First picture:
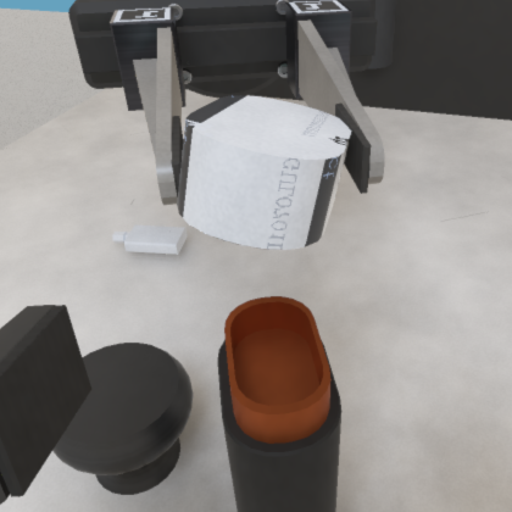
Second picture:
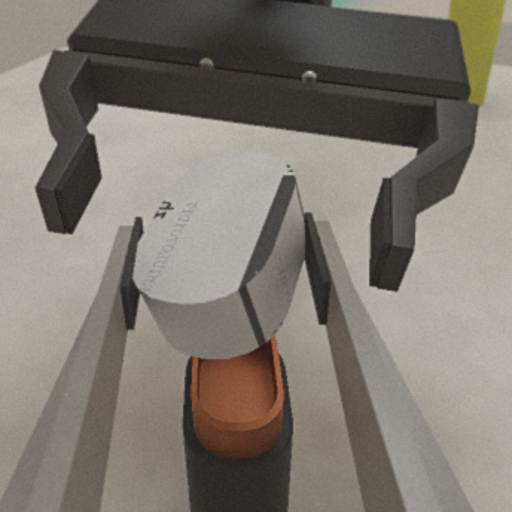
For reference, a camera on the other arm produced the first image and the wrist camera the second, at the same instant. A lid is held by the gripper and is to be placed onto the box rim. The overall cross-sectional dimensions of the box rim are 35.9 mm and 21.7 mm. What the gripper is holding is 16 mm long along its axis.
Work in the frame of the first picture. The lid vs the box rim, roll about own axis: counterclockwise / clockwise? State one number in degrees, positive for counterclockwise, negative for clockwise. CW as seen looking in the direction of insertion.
-21

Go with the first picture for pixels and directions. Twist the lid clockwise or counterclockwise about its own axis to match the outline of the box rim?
Counterclockwise

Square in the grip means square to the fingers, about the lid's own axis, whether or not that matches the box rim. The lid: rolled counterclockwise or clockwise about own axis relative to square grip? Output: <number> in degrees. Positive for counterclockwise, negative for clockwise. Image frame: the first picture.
-20

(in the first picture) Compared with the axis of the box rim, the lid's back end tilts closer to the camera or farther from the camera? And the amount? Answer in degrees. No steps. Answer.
8 deg farther

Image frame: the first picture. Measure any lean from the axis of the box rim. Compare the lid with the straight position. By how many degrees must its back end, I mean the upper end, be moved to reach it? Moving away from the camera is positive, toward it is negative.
-8°

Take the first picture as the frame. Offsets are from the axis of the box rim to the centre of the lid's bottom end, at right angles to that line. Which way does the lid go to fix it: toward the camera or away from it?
Toward the camera, 6.2 mm.

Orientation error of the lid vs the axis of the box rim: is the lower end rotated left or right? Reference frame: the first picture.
Left

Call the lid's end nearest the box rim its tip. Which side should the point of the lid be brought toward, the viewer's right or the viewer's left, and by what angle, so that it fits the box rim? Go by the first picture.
The viewer's right, 13°

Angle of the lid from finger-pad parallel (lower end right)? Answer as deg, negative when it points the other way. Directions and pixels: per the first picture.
-14

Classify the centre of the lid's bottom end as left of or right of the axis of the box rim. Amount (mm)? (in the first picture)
0.8 mm left

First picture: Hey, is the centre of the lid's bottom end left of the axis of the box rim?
Yes

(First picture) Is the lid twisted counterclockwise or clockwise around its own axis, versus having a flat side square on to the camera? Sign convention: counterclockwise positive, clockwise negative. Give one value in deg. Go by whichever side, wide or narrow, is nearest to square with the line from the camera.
-10
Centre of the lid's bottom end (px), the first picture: (262, 201)
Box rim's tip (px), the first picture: (274, 348)
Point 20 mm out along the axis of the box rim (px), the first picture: (270, 279)
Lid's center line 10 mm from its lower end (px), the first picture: (271, 153)
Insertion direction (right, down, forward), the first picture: [0.01, 0.80, 0.60]
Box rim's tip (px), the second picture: (236, 366)
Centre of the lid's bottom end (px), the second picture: (236, 273)
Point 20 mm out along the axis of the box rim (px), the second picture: (235, 306)
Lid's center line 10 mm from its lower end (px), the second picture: (223, 239)
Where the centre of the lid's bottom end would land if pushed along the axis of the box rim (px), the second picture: (237, 387)
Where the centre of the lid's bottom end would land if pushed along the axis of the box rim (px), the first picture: (270, 329)
